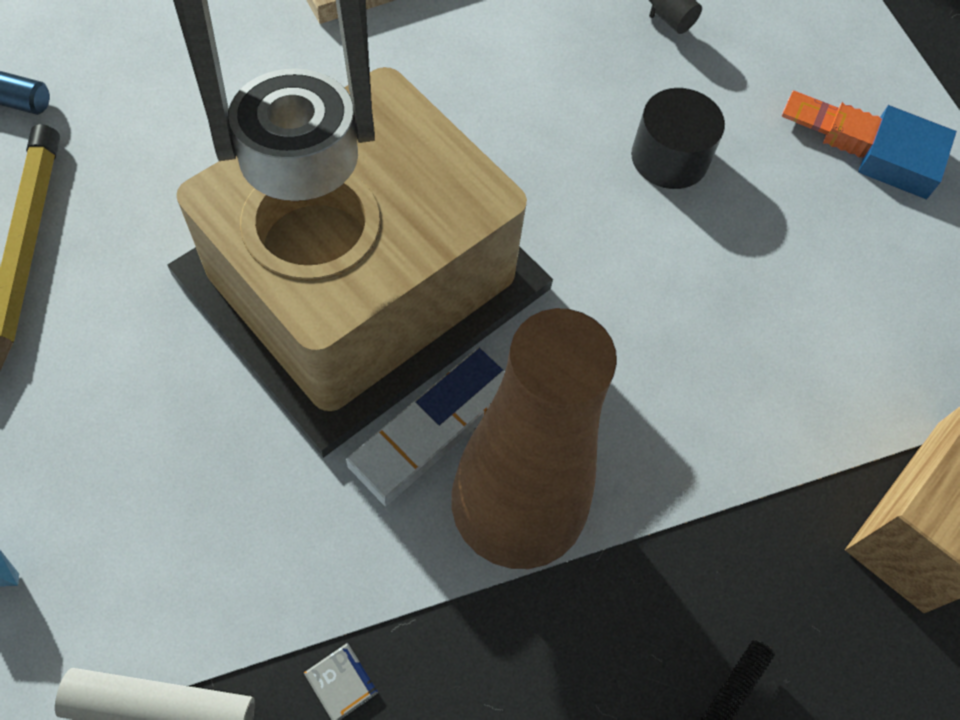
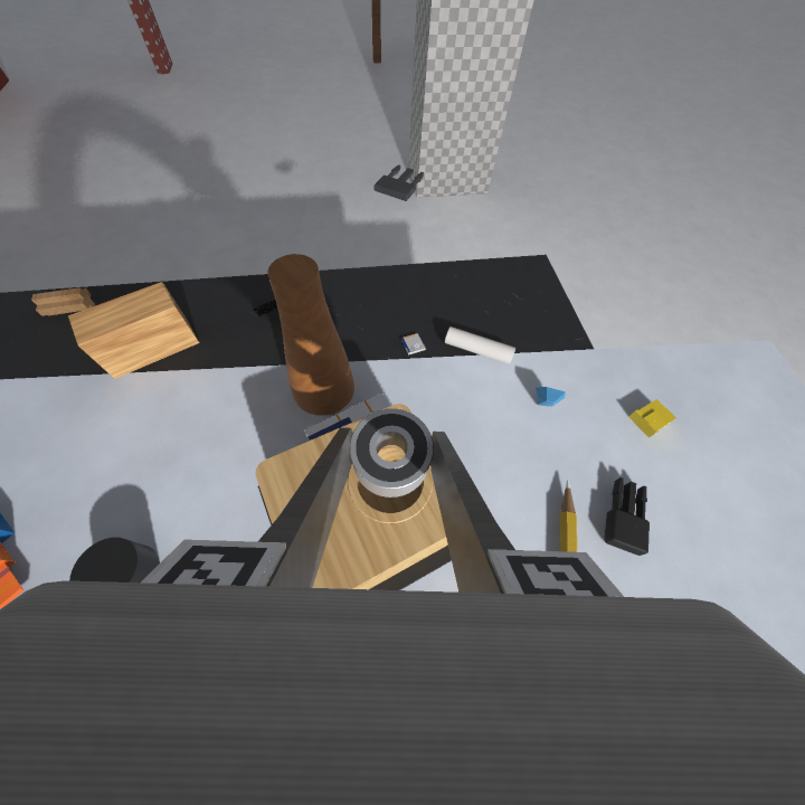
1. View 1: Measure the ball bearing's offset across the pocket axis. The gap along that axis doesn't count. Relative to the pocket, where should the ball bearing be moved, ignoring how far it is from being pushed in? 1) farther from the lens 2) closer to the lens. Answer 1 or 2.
2

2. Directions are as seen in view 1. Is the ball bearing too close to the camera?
No.

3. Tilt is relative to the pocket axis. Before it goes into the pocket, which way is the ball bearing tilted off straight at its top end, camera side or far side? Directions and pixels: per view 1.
Far side

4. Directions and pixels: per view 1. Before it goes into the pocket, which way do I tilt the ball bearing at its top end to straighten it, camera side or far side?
Camera side

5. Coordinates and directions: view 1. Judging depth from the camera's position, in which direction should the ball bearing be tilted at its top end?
Toward the camera's position
